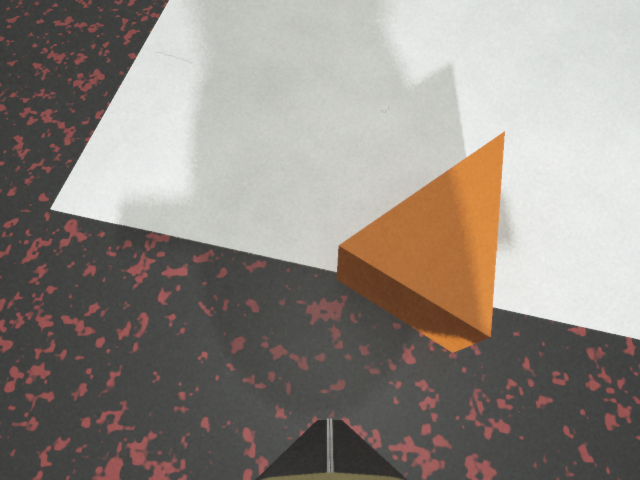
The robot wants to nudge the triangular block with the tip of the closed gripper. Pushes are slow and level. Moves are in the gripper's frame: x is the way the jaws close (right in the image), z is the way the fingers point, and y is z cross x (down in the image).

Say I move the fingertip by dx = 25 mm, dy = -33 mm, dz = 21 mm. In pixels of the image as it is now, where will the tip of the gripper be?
[407, 288]

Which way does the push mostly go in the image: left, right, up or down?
up

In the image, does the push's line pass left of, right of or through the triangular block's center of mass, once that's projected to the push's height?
Through it

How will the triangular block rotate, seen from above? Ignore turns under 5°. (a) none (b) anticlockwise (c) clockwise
a
